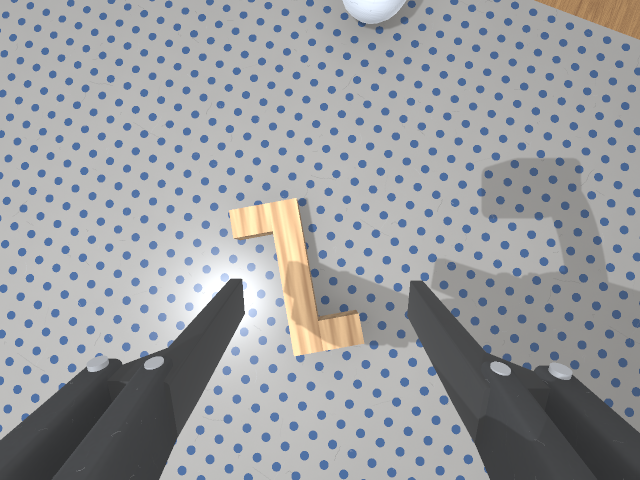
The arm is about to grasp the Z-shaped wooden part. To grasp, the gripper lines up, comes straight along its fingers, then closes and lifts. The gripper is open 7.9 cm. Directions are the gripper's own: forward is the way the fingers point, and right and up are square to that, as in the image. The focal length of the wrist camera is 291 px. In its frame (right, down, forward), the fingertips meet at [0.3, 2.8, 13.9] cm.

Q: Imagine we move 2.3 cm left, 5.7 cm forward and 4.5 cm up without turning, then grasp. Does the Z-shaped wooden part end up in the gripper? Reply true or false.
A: false

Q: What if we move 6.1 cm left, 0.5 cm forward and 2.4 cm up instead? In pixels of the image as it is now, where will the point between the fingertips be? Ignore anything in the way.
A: [198, 246]

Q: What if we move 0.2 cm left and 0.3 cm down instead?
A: [322, 303]

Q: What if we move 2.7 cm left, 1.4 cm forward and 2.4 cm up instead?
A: [272, 242]

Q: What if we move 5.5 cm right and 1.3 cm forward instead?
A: [431, 287]
